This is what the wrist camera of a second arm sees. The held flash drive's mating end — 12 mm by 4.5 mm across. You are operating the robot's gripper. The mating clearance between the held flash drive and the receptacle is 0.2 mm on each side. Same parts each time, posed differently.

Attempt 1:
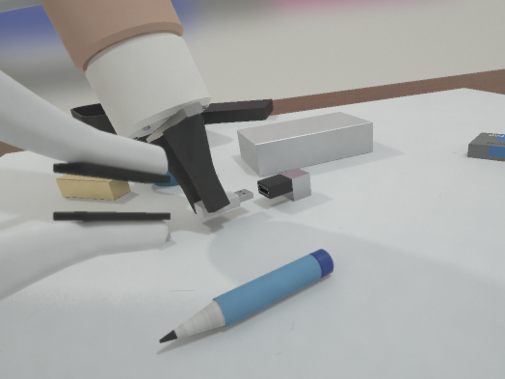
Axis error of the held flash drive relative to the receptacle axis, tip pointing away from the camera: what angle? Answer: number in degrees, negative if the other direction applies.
2
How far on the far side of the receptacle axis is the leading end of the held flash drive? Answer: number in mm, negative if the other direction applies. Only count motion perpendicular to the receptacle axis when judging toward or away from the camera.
1.2
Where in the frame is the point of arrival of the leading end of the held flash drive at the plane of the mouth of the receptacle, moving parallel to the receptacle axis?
[262, 188]

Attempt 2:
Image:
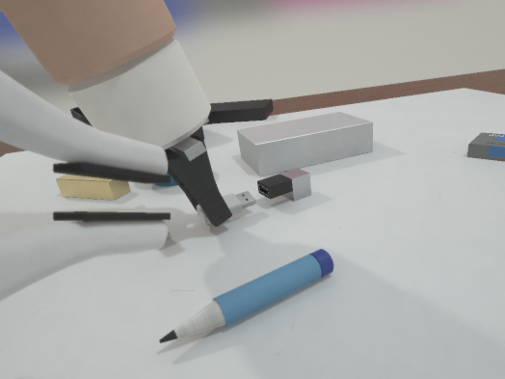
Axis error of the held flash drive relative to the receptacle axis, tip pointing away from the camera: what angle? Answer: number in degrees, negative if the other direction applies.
0
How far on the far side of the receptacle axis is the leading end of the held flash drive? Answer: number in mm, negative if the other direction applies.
0.8
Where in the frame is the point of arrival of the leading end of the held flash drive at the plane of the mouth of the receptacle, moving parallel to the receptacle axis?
[264, 193]

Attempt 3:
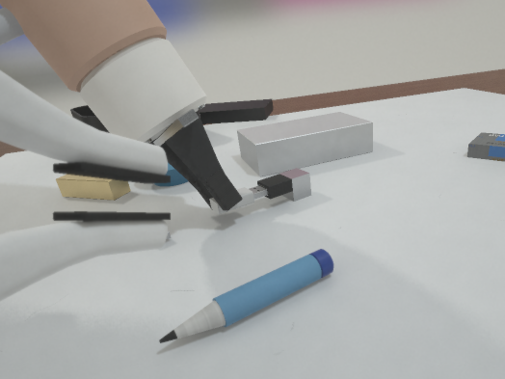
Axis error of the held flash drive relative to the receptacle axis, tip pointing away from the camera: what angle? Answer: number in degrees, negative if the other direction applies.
0
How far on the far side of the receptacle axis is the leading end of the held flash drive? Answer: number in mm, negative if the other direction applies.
0.0
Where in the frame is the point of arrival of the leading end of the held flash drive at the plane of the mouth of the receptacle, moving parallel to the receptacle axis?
[263, 190]
